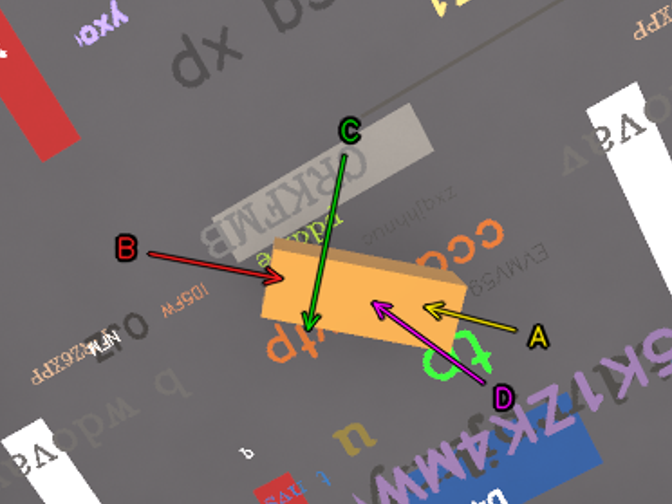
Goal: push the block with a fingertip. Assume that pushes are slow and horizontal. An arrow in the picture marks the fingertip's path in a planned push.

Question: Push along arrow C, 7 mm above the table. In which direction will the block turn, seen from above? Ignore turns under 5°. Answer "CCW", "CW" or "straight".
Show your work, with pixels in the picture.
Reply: The push goes from (344, 155) to (308, 328).
In the picture, it goes mostly down.
The center of mass is at (360, 293).
The push's line passes left of the center of mass.
Pushing down, left of the center of mass, turns it counterclockwise.
Answer: CCW
